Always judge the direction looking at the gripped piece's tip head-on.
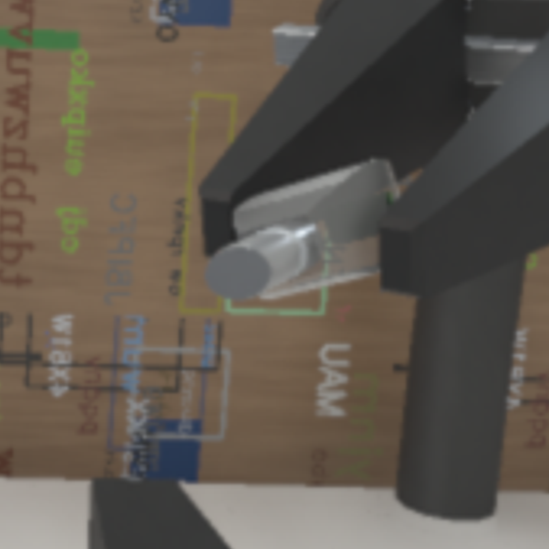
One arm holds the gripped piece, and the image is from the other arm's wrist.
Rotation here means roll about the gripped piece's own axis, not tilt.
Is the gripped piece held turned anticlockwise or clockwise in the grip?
Anticlockwise
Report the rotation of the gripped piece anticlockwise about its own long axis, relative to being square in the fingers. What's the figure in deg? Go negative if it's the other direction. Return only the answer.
23
